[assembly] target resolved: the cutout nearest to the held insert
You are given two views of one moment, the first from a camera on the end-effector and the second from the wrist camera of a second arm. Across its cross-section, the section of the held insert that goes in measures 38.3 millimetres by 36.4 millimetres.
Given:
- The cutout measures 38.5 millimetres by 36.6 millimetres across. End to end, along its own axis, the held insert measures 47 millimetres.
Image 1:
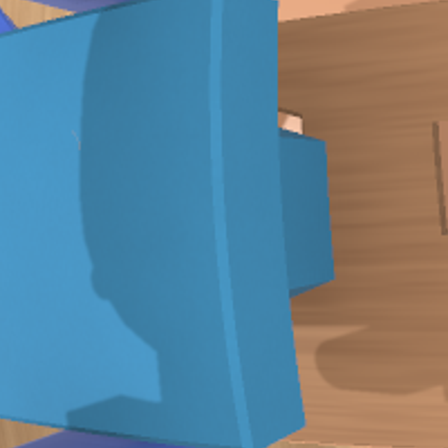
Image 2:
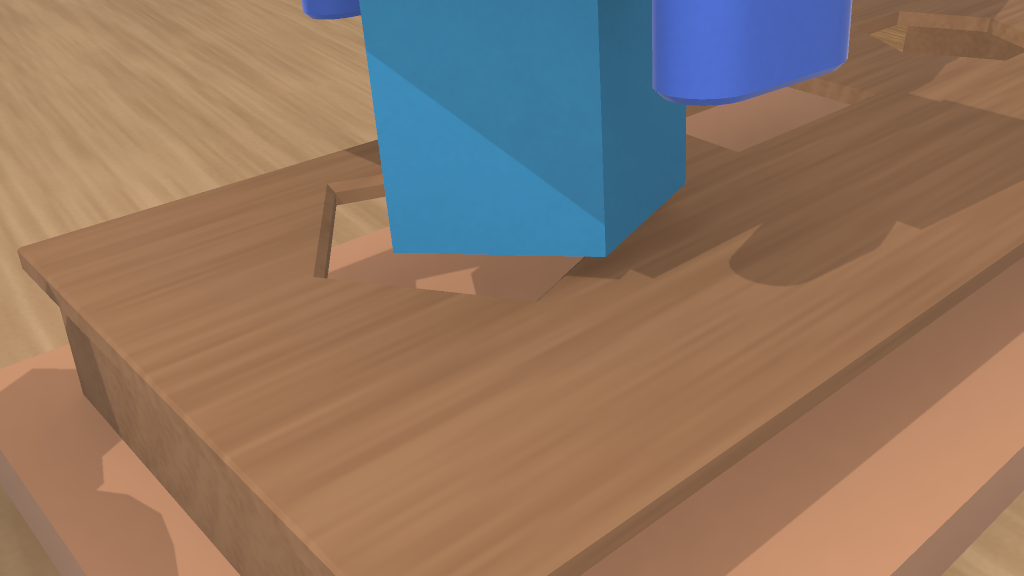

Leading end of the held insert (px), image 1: (255, 214)
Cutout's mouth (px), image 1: (232, 190)
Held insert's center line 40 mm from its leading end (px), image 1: (103, 223)
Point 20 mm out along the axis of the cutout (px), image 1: (165, 203)
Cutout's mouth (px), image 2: (463, 219)
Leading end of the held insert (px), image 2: (525, 200)
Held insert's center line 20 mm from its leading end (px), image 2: (514, 36)
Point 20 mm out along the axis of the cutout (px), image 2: (458, 60)
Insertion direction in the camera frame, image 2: [0.00, 0.86, 0.50]
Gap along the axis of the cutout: 2.1 mm
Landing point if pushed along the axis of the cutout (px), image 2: (525, 215)
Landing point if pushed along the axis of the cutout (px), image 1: (261, 212)
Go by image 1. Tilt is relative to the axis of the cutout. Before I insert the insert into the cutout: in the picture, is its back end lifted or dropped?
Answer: Lifted
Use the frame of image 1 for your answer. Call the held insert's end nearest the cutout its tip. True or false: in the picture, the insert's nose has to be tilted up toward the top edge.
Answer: True
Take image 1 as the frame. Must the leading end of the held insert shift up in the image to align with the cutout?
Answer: Yes
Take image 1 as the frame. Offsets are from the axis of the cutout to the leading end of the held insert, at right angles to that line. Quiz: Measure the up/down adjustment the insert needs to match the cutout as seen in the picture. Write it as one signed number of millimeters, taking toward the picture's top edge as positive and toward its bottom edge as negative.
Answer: +5.1 mm
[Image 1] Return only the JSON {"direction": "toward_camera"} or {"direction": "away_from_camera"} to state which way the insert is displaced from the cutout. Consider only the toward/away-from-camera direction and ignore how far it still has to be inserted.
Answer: {"direction": "toward_camera"}
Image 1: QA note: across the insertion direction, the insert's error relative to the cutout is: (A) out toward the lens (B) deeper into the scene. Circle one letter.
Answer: A
